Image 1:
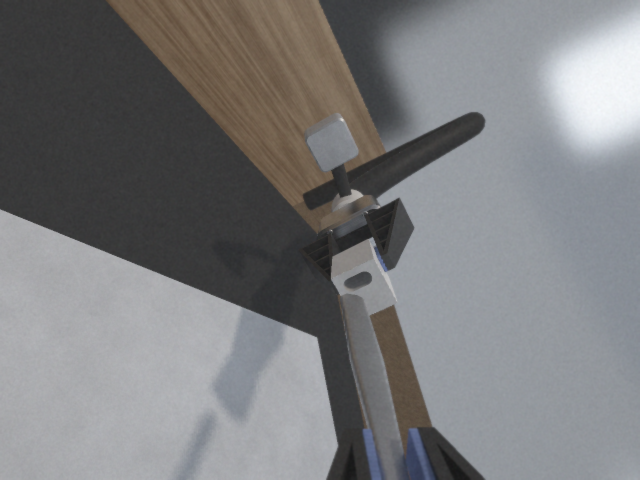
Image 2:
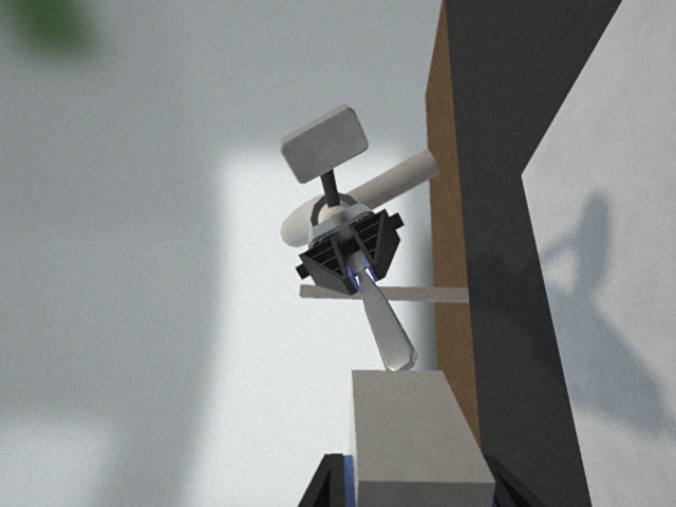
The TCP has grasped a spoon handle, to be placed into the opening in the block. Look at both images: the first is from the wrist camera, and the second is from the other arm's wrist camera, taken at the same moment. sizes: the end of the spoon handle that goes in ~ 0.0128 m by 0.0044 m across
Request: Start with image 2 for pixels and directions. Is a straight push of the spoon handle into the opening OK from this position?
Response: Not yet. Swing the spoon handle's tail end 4.4° right, pivoting on its leading end. Roll it 39.0° counterclockwise, as seen from its tail end. Move the spoon handle 4.4 mm left and 1.7 mm toward the camera. Then slide it straight in.

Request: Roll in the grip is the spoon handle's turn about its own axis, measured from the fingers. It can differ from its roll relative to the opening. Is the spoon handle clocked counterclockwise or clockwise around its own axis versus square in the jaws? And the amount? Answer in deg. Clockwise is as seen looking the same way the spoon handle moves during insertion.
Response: clockwise, 10.0°
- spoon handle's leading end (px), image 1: [351, 296]
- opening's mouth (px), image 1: [357, 281]
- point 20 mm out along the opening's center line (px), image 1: [359, 297]
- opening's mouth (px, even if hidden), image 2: [397, 394]
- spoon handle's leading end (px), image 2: [404, 369]
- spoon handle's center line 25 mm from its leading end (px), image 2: [388, 334]
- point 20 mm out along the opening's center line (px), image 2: [388, 357]
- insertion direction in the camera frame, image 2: [0.00, 0.27, -0.96]
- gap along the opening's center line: 13.6 mm
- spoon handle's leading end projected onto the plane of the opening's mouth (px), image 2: [412, 395]
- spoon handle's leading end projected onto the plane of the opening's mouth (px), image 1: [350, 285]
